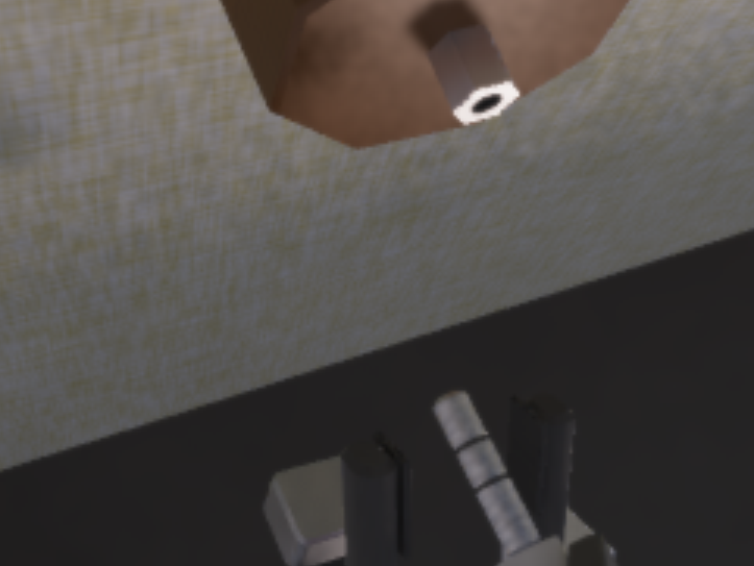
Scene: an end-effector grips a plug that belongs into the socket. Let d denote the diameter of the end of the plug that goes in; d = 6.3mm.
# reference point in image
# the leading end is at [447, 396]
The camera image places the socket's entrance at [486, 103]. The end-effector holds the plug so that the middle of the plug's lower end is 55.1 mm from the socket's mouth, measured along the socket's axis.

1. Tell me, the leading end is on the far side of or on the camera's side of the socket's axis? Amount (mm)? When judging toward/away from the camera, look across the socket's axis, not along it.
24.9 mm to the camera's side

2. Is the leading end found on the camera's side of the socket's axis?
Yes

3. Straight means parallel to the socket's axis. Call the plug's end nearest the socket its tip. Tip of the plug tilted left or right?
Left

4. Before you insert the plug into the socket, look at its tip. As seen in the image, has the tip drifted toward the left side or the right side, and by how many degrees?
The left side, 3 degrees

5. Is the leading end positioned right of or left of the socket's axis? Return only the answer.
Left

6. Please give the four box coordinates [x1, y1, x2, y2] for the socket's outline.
[470, 93, 502, 113]

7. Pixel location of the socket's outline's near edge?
[484, 96]

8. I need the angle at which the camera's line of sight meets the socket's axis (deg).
67

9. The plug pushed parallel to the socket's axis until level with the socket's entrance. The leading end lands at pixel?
[320, 112]
